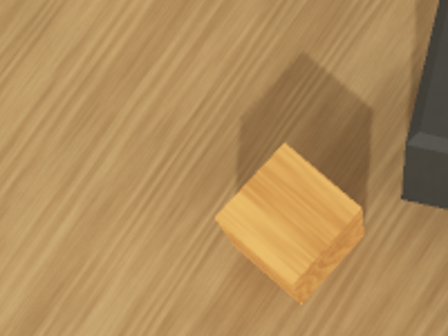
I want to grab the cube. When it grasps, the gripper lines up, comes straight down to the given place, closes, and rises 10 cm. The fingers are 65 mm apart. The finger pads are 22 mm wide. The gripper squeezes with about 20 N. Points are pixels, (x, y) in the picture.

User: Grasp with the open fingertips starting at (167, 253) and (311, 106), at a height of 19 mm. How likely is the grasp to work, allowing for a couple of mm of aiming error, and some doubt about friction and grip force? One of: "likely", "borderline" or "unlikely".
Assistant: likely
